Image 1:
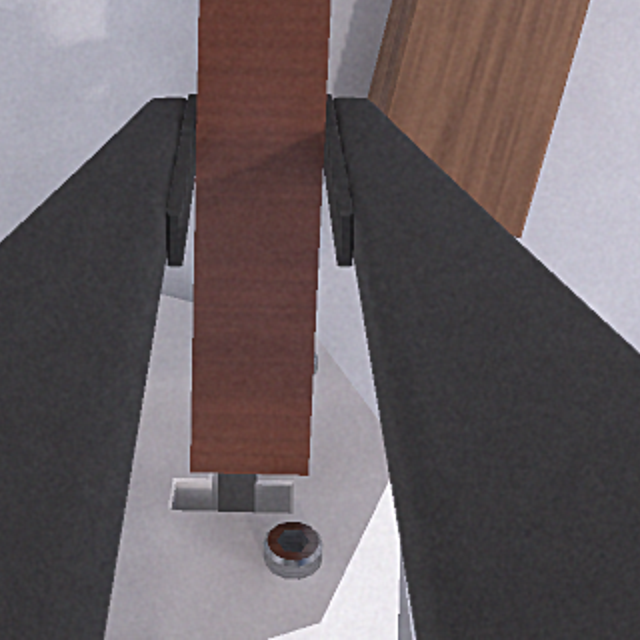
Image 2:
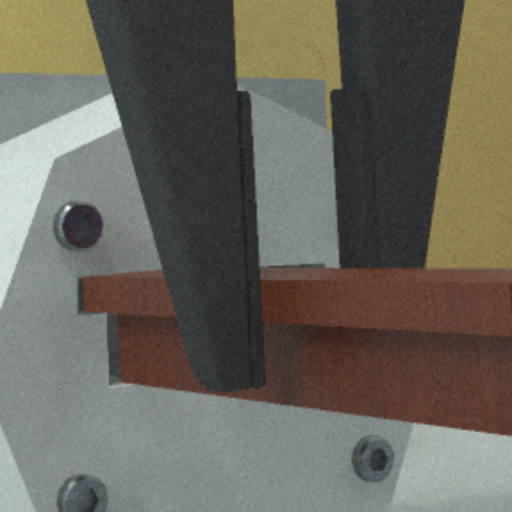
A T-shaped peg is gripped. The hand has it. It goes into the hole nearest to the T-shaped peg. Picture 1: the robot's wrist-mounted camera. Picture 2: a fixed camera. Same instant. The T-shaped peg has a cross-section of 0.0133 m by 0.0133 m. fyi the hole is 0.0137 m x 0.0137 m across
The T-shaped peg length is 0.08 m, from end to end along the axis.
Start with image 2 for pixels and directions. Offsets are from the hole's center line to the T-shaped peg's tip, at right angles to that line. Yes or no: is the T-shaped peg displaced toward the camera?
Yes

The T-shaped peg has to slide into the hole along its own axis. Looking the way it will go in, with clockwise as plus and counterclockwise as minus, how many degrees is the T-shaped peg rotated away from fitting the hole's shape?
-2°

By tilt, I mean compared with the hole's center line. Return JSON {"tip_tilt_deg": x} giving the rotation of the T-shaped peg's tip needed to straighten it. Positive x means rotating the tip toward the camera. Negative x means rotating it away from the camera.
{"tip_tilt_deg": 2}

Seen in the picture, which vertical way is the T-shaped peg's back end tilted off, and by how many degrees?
Up, 2°

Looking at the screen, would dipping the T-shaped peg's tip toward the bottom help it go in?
No
